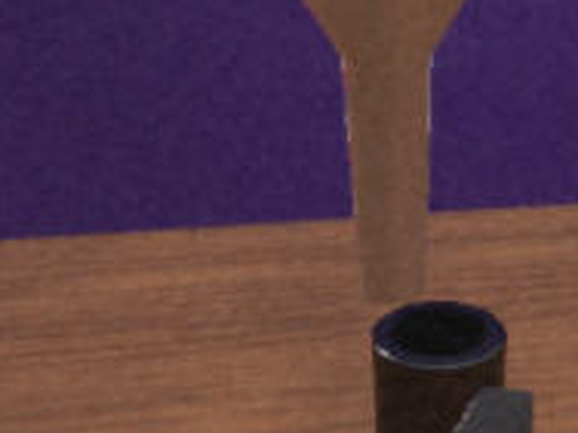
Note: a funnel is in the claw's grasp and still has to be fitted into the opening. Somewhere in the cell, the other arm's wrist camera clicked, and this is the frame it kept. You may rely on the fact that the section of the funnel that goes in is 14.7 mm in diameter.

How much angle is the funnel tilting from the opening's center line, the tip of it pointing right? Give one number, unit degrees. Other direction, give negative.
0
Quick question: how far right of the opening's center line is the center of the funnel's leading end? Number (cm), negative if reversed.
-0.8
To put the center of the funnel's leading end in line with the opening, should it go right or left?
right
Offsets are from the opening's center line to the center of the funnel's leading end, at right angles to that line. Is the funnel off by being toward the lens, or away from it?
Toward the lens, 5 mm.
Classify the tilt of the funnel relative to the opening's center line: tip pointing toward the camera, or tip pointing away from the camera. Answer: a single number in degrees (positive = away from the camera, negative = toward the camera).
0
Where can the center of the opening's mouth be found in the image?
(439, 331)
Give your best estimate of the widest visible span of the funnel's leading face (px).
64 px
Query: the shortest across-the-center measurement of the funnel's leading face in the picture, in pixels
30 px
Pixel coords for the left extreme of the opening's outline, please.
(389, 332)
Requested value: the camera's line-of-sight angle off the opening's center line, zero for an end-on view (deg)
60°
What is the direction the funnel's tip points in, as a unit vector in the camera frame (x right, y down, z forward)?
[-0.04, 0.85, 0.52]
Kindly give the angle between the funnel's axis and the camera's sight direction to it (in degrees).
62°
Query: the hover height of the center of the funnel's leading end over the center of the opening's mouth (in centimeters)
1.2 cm
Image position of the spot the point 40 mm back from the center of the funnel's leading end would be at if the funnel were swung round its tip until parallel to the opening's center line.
(386, 74)
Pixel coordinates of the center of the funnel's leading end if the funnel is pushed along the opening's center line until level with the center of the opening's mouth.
(395, 345)
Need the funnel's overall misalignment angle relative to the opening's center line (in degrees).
0°
